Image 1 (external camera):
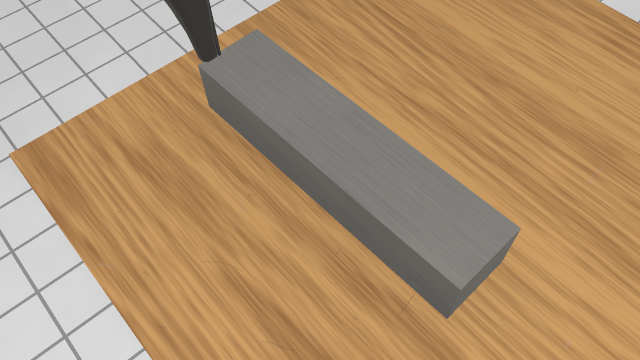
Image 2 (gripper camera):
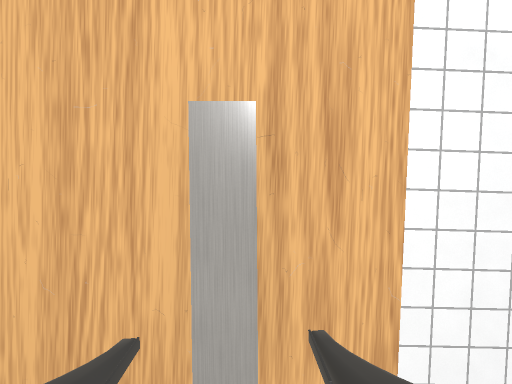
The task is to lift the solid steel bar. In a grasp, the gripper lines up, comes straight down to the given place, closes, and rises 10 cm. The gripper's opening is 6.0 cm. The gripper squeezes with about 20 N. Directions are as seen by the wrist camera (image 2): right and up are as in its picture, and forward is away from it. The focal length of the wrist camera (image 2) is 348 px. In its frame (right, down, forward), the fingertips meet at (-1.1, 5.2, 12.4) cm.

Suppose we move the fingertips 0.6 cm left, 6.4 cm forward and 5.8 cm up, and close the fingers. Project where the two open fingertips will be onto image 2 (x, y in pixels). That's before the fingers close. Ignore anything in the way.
(168, 184) and (279, 180)

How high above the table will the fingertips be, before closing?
1.5 cm

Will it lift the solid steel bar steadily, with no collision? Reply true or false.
false
